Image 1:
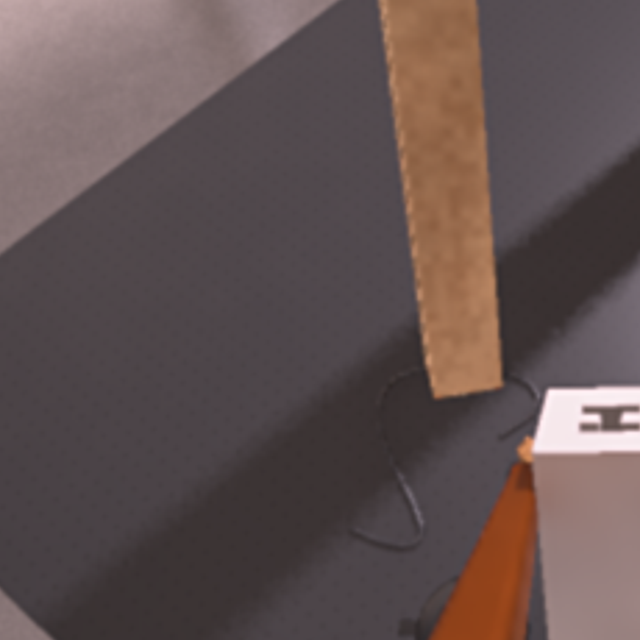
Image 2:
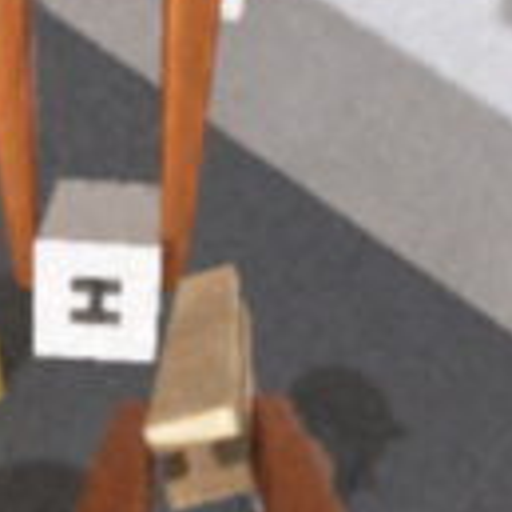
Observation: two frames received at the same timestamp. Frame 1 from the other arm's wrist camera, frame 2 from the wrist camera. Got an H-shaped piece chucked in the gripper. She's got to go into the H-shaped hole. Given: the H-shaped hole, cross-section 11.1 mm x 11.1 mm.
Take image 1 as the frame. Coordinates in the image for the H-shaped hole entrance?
[610, 417]
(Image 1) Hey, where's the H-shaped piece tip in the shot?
[463, 377]
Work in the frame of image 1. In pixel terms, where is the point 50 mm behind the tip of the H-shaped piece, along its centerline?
[431, 55]
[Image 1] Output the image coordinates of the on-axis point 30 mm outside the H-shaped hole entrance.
[603, 254]
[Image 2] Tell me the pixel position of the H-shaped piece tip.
[214, 297]
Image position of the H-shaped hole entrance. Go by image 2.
[96, 302]
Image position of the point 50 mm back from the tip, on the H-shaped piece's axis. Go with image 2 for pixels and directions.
[208, 375]
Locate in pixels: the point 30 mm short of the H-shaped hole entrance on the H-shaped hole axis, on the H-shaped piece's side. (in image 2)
[84, 366]
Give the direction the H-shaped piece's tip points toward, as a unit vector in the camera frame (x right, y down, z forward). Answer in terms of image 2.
[0.03, -0.23, 0.97]
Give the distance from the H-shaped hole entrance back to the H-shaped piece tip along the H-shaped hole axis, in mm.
11.8 mm
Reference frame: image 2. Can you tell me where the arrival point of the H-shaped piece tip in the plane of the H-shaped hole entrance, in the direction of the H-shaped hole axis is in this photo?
[212, 275]
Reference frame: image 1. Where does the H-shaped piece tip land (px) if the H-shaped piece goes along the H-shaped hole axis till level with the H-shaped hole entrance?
[471, 439]
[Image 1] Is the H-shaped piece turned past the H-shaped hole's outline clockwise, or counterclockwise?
counterclockwise
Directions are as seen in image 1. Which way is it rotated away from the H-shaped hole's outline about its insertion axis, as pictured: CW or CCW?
CCW
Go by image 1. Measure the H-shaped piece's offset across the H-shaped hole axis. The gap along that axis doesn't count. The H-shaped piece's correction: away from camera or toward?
Away from the camera.
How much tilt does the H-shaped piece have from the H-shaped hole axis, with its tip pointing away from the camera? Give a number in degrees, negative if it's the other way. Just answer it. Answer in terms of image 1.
9
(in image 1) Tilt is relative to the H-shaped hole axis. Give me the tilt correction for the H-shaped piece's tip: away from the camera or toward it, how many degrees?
Toward the camera, 9°
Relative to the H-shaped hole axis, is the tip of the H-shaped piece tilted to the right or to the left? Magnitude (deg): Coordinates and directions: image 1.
Left, 2 degrees
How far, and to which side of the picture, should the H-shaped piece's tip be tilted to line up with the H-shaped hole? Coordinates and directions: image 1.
2° to the right
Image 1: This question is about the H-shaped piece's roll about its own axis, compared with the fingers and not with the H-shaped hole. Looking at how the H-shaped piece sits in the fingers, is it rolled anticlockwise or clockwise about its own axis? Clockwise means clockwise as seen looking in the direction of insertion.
Anticlockwise
